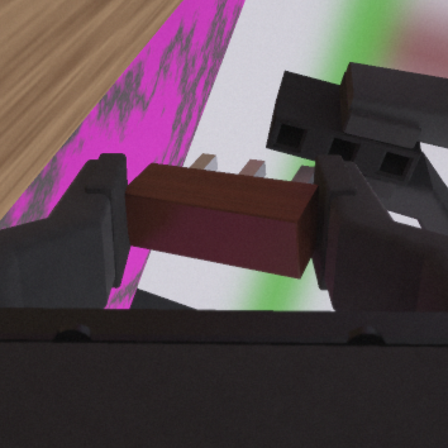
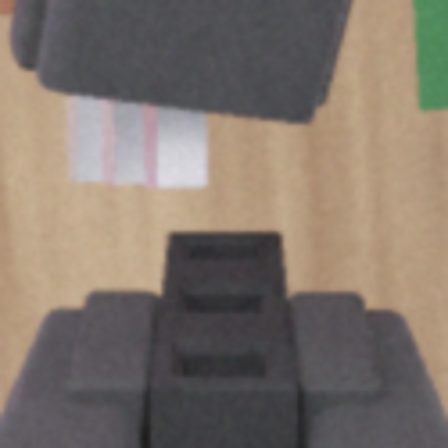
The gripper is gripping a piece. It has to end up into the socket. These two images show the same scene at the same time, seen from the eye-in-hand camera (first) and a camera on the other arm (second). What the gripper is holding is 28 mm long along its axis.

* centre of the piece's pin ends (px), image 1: (258, 166)
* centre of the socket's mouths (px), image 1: (341, 151)
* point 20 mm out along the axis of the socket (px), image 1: (340, 204)
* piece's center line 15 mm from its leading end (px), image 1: (232, 200)
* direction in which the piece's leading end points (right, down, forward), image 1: [0.41, -0.48, 0.77]
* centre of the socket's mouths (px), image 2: (224, 297)
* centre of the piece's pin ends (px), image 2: (130, 183)
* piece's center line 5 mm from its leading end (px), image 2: (130, 119)
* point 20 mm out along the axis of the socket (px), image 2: (226, 14)
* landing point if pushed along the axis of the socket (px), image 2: (131, 226)
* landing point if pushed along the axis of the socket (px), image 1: (260, 158)
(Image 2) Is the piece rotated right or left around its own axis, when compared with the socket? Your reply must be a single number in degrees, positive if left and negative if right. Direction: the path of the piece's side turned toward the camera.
-19
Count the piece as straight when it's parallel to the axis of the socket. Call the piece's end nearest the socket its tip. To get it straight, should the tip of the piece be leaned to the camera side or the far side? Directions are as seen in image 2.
Lean it 14° to the far side.
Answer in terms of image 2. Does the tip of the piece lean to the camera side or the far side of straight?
It leans to the camera side, by 14°.
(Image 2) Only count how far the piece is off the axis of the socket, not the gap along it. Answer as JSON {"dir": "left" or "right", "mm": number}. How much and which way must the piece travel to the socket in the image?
{"dir": "right", "mm": 6.9}
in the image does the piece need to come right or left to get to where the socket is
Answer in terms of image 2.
right
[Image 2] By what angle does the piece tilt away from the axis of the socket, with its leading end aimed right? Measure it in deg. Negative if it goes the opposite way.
1
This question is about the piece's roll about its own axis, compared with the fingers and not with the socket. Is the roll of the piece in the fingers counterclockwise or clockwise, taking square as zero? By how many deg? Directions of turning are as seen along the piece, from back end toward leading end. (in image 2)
7° counterclockwise
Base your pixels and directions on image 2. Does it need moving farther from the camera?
No.
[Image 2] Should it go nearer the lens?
Yes
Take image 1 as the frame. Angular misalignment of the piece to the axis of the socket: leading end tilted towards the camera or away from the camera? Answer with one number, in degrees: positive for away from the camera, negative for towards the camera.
2
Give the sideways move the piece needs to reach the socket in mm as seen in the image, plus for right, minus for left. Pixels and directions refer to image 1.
+18.1 mm
